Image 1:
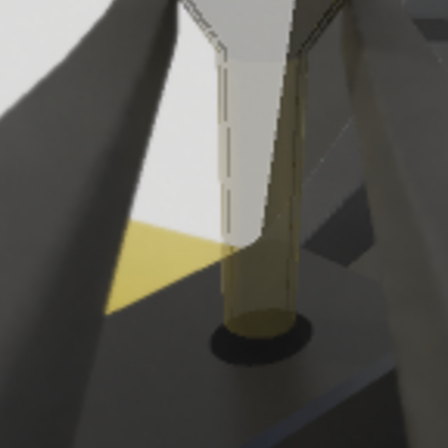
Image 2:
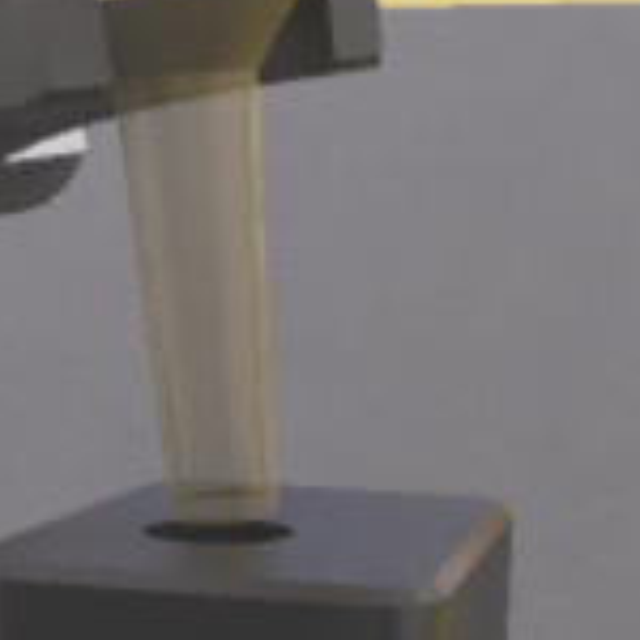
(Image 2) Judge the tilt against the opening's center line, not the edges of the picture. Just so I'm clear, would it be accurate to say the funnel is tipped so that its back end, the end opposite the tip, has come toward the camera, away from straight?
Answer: Yes
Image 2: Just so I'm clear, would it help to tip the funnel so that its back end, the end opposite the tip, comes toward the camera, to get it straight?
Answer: No
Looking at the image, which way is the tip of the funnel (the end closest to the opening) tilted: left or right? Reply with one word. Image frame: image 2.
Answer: right
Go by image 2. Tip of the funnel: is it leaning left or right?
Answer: Right.
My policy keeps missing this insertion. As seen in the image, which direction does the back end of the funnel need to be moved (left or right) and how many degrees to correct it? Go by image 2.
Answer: Right, 5 degrees
